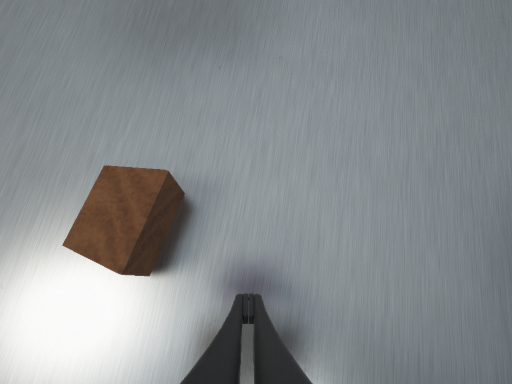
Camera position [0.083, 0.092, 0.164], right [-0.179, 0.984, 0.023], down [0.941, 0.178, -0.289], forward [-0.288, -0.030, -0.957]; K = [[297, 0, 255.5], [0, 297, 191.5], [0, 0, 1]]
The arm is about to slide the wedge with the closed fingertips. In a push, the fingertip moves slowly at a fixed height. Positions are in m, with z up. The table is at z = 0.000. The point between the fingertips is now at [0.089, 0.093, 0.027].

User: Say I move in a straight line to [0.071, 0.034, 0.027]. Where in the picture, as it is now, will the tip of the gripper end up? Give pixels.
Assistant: [129, 232]

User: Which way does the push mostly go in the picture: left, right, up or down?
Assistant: left

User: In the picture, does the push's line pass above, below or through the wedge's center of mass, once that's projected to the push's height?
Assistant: Below it

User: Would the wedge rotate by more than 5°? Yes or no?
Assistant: Yes

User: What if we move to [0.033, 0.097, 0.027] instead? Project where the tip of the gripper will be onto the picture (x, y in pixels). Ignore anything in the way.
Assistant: [277, 179]

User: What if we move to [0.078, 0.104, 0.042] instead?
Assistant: [280, 274]
